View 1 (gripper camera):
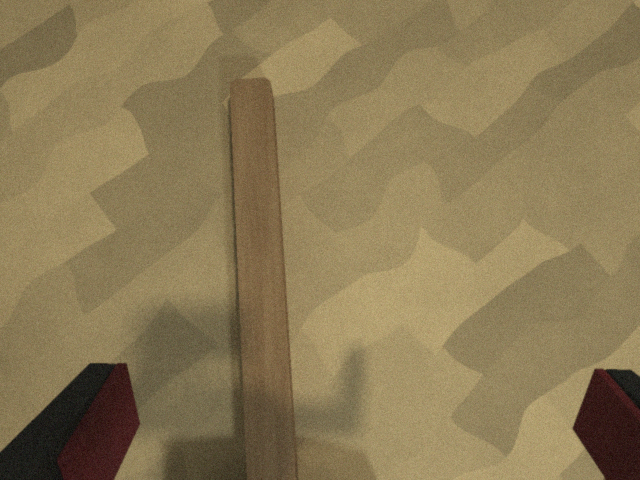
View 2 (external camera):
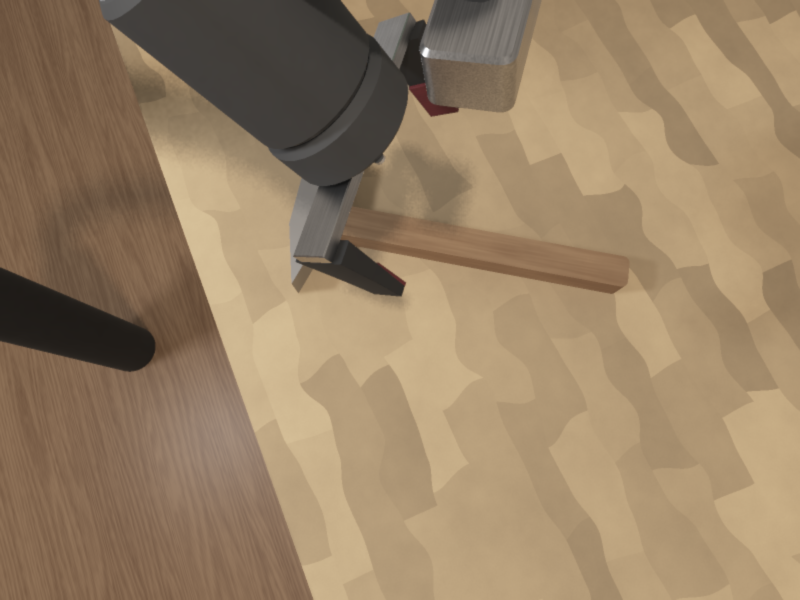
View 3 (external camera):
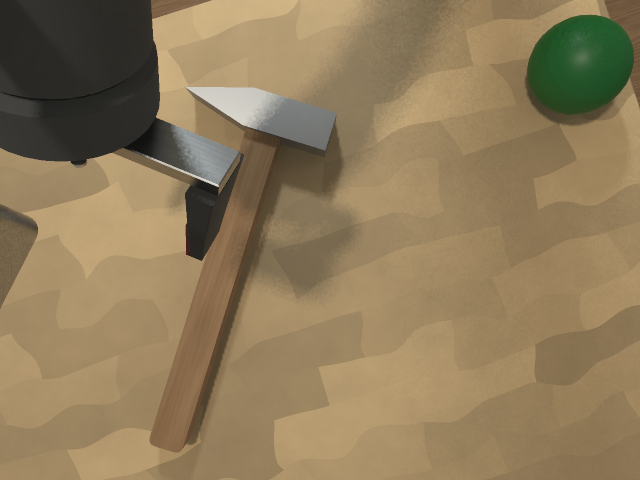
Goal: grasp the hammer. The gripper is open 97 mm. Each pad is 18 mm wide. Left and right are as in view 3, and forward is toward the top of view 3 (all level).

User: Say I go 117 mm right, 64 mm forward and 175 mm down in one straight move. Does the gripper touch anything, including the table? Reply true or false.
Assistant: true
